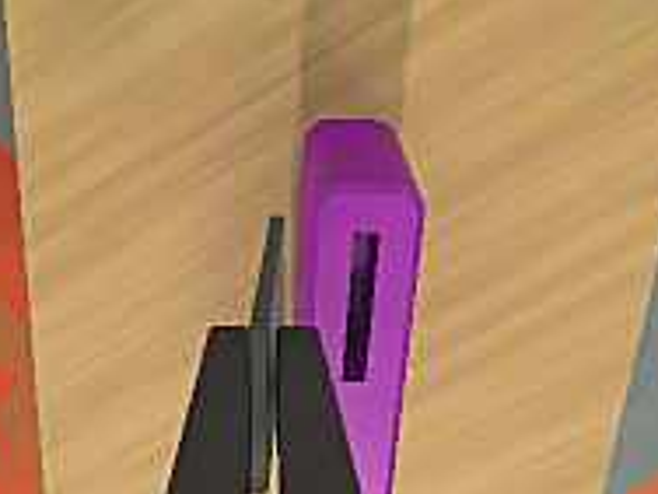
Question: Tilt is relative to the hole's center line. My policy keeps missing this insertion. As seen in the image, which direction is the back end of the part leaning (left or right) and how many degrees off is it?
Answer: Left, 5 degrees
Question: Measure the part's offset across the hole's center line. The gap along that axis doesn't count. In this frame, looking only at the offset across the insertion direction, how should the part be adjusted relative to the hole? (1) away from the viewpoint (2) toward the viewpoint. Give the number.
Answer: 1
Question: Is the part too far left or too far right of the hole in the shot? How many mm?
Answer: Left, 11.9 mm
